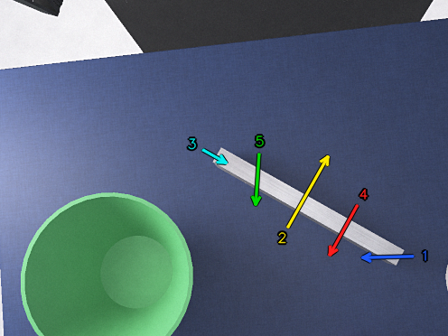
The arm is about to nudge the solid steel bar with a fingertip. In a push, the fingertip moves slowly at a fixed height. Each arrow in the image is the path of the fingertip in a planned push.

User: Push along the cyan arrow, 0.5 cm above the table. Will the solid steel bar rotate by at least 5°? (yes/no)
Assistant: no
